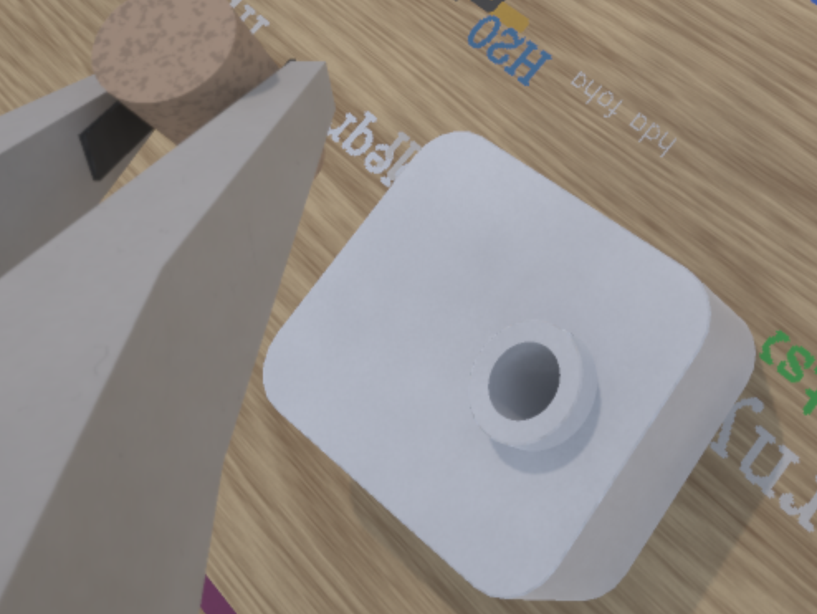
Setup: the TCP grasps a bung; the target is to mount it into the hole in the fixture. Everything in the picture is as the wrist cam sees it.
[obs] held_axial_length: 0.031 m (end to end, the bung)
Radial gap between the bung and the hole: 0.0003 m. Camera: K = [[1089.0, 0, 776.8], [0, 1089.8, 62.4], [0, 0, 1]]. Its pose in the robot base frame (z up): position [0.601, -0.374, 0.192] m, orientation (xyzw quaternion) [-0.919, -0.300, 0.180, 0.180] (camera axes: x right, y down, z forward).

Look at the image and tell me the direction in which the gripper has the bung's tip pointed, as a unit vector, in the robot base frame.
[-0.15, -0.17, -0.97]
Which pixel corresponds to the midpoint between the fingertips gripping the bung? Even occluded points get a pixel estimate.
[235, 79]
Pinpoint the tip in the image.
[283, 160]
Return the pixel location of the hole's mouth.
[524, 380]
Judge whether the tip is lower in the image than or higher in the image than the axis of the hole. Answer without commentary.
Higher
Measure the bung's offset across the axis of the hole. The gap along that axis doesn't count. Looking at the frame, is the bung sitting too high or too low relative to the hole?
Too high
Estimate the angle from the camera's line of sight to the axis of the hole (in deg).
28 degrees
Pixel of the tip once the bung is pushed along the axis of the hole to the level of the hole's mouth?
[531, 305]
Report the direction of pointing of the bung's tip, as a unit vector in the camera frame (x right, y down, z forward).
[0.00, 0.48, 0.88]
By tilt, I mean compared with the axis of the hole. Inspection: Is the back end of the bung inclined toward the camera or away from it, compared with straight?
The back end is inclined 11° toward the camera.
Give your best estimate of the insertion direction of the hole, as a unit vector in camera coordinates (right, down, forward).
[0.22, 0.44, 0.87]
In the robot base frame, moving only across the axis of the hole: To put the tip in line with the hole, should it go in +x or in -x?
+x
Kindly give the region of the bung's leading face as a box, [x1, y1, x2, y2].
[242, 124, 324, 198]
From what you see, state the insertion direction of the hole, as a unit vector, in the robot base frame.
[0.00, 0.00, -1.00]
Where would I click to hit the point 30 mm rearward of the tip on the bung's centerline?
[169, 46]
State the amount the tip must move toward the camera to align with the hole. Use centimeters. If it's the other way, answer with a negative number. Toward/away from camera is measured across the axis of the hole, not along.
0.62
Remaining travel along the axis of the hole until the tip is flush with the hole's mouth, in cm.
7.60 cm
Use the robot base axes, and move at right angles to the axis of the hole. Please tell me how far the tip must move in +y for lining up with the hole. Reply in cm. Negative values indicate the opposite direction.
-1.07
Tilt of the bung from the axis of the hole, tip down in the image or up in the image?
Down
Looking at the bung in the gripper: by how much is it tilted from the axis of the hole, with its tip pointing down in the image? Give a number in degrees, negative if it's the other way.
7
